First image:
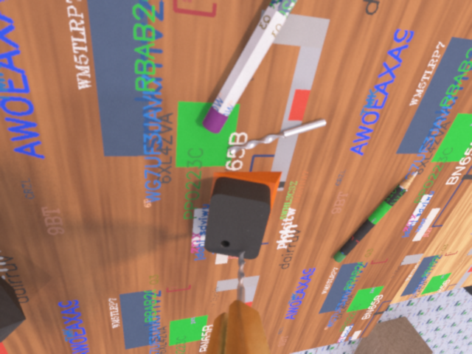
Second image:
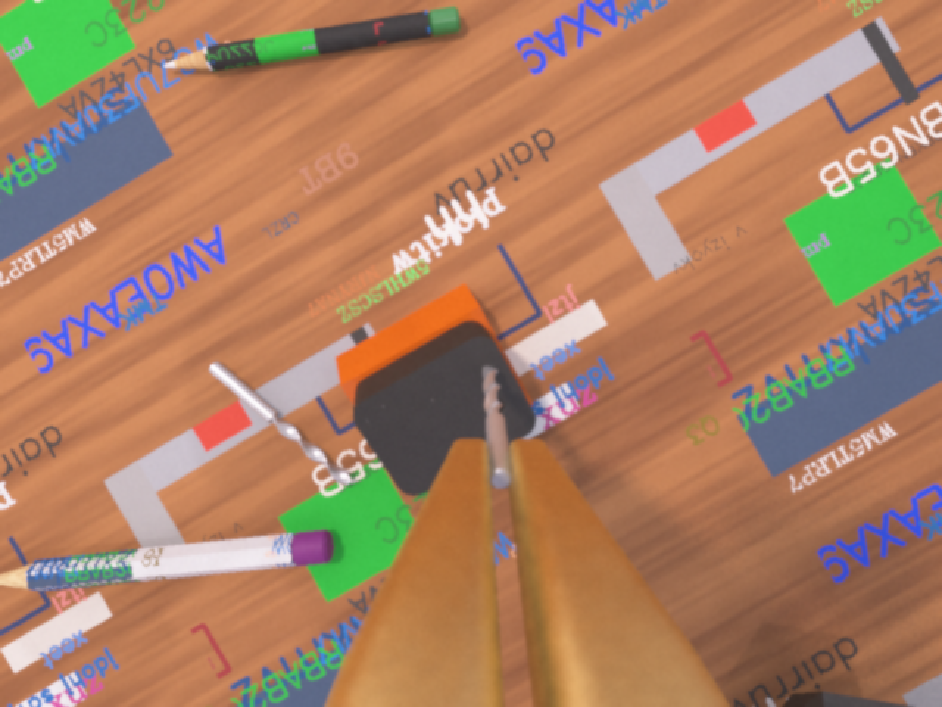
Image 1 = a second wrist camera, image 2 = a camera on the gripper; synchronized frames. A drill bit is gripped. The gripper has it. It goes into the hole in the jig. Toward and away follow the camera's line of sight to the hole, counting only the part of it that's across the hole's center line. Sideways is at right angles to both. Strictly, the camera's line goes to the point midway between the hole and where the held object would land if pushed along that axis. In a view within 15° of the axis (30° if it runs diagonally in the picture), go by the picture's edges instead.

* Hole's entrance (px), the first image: (225, 244)
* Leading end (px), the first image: (241, 252)
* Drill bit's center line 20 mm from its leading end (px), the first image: (241, 274)
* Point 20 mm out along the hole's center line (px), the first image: (221, 269)
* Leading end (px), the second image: (490, 370)
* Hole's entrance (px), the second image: (495, 408)
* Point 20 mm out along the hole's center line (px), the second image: (509, 437)
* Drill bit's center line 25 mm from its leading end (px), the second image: (493, 407)
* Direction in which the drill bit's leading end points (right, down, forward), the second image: [0.00, -0.35, 0.94]
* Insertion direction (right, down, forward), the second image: [-0.14, -0.32, 0.94]
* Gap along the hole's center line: 0.4 mm
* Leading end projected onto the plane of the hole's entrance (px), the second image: (490, 369)
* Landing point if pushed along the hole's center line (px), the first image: (241, 252)
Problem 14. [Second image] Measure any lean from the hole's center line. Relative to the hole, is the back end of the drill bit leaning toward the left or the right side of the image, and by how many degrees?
Toward the left side, 8 degrees
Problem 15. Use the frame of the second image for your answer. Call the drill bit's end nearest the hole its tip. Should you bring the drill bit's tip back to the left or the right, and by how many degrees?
The left, 8°
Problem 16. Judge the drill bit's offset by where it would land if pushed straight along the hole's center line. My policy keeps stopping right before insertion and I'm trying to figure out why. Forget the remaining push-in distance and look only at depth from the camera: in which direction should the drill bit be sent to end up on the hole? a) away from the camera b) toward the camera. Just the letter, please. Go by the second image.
a
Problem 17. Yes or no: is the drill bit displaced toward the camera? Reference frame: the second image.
Yes
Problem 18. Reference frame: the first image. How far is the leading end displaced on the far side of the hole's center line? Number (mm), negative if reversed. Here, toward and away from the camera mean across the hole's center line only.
+4.8
